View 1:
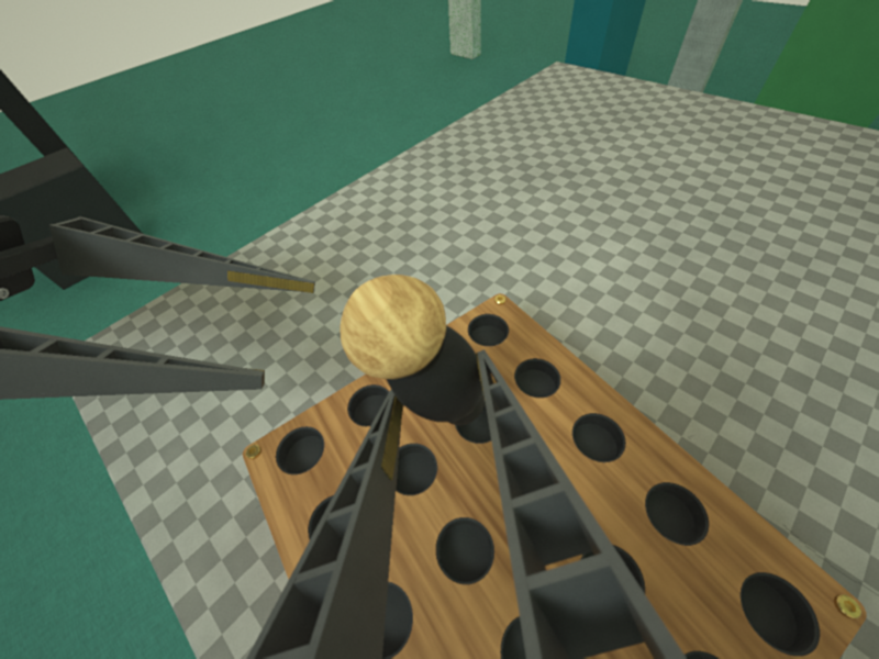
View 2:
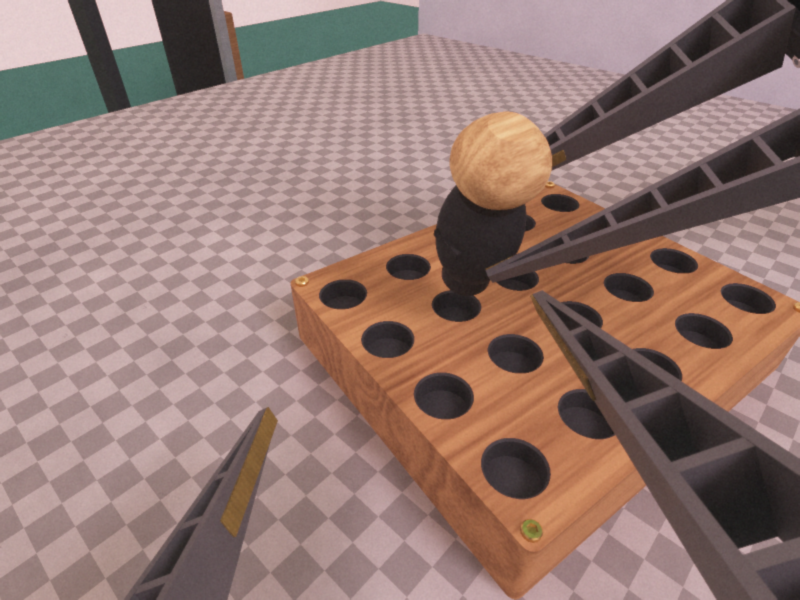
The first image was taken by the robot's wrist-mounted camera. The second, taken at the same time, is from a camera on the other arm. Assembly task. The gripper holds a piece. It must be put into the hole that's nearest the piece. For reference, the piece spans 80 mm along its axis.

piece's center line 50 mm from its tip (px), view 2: (489, 195)

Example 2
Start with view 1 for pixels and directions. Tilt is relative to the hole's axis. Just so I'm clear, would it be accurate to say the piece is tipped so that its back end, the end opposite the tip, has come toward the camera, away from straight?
Yes

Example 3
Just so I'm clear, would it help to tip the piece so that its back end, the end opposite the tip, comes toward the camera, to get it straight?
No
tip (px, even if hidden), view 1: (462, 402)
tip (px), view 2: (465, 276)
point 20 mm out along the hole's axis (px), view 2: (459, 271)
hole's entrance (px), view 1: (478, 420)

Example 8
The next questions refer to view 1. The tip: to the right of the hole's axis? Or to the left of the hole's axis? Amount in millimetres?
left, 7.3 mm

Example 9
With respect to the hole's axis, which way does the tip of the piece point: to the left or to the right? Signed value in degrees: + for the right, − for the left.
17

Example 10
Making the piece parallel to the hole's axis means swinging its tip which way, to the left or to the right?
left
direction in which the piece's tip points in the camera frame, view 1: [0.37, 0.51, 0.77]
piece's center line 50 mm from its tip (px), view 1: (414, 349)
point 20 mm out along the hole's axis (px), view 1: (478, 401)
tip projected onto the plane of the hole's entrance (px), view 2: (461, 315)

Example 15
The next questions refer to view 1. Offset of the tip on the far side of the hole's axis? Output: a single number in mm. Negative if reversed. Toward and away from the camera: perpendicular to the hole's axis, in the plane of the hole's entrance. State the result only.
-1.6
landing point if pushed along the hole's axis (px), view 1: (463, 423)
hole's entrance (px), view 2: (456, 305)

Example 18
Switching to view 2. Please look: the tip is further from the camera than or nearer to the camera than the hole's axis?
nearer

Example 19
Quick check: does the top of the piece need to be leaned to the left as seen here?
Yes.
